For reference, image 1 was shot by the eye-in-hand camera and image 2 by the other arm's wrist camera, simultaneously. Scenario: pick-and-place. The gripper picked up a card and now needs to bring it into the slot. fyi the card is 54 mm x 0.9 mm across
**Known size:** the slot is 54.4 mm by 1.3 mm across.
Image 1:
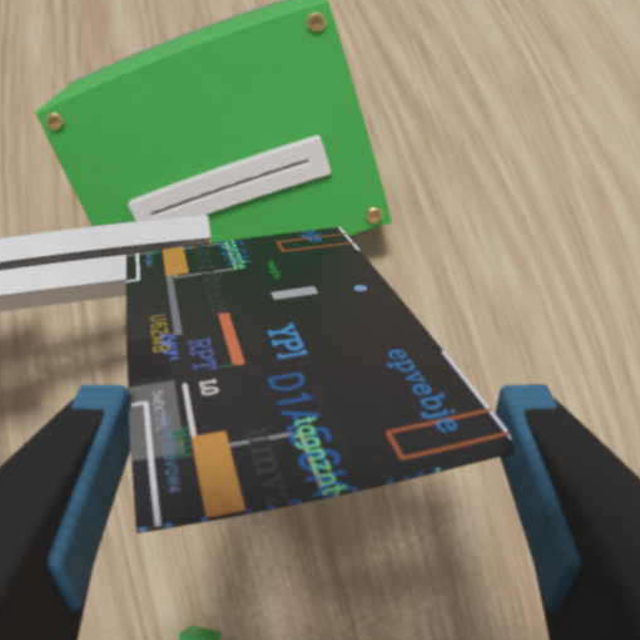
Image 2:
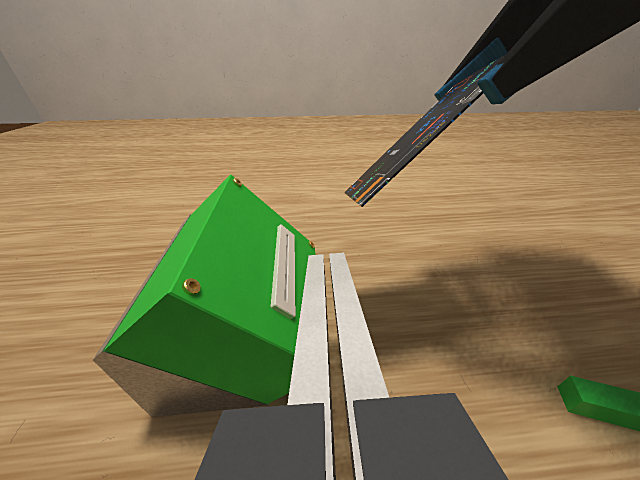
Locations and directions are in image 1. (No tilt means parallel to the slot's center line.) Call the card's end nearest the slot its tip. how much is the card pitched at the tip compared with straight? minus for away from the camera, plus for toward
-5°
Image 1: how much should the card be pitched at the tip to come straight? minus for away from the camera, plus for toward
+5°
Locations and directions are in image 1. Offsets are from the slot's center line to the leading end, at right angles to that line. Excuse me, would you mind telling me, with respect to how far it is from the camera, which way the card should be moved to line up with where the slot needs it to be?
Farther from the camera
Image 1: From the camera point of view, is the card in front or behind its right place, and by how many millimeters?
In front, 6 mm
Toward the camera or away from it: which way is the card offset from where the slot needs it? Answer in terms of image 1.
Toward
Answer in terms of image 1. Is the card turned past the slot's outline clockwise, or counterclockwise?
clockwise
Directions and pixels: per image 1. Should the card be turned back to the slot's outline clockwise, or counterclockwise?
counterclockwise
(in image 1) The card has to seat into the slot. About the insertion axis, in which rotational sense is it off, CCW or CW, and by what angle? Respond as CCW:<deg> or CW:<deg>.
CW:17
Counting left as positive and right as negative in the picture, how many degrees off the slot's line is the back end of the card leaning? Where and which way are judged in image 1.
-10°
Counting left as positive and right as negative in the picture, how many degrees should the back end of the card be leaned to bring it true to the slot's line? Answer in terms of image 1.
10°
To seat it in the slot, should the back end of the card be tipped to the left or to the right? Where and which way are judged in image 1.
left
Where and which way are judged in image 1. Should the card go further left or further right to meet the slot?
left
